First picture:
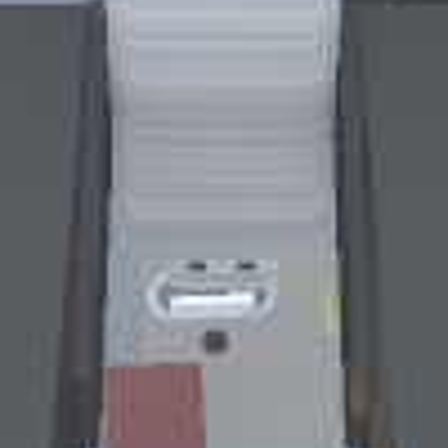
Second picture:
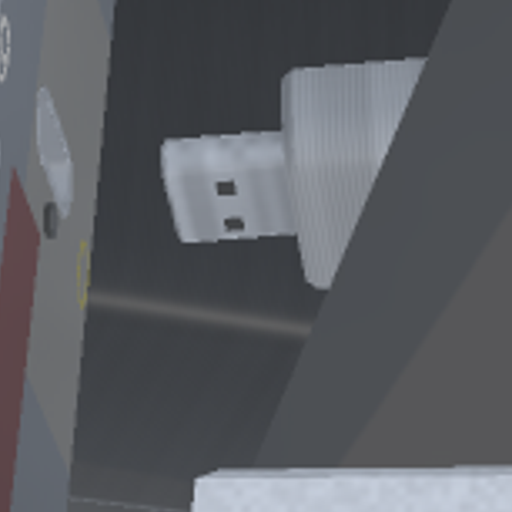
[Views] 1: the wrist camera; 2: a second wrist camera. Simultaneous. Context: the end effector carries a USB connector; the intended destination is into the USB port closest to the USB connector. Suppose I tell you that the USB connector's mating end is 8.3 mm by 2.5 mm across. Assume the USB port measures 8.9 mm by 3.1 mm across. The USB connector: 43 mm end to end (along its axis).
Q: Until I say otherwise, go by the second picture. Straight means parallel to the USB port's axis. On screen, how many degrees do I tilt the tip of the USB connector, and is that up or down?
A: 3°, up
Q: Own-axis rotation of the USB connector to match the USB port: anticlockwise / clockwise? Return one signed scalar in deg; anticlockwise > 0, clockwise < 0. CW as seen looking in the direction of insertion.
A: +3
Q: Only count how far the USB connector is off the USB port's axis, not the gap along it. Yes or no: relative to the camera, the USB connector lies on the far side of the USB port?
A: No
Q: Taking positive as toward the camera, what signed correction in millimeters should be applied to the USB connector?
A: -0.8 mm
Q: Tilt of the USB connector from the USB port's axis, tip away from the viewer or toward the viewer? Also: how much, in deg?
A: 2° toward
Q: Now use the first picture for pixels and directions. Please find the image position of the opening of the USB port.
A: (212, 294)
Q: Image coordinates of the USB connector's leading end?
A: (221, 277)
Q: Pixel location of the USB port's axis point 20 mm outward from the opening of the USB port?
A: (211, 150)
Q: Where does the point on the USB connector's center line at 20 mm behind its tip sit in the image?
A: (222, 112)
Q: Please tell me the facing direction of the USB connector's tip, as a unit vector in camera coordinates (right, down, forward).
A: [0.00, 0.72, 0.70]
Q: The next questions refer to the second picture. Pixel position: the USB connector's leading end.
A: (171, 192)
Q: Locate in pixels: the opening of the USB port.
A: (54, 153)
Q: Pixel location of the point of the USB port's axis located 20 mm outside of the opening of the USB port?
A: (407, 138)
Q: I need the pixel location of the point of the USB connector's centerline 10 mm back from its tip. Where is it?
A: (348, 177)
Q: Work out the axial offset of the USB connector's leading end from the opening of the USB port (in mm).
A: 6.7
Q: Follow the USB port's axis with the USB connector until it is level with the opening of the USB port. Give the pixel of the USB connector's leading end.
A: (52, 197)
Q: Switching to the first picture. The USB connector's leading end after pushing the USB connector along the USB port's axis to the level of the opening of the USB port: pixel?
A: (221, 322)
